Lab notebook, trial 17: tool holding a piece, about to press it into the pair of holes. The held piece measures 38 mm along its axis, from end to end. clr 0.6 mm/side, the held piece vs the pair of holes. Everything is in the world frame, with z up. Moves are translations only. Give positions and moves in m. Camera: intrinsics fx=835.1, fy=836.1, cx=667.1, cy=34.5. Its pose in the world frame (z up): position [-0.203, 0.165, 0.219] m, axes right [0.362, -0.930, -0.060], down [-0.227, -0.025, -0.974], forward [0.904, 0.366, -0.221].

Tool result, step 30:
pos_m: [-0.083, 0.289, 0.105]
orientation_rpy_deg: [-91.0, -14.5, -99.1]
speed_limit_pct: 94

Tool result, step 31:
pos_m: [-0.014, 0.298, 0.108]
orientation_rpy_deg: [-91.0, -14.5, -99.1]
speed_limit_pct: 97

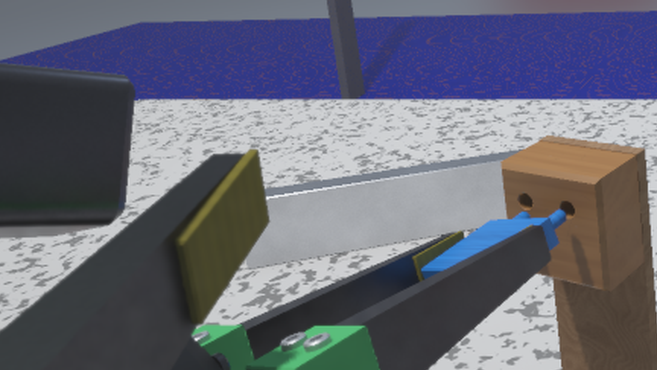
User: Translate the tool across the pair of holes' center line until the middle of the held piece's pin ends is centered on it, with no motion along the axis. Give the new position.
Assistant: [-0.014, 0.298, 0.111]

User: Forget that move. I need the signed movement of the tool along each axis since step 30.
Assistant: [0.069, 0.009, 0.003]

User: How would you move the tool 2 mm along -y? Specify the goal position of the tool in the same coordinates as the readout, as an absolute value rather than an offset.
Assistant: [-0.014, 0.296, 0.108]
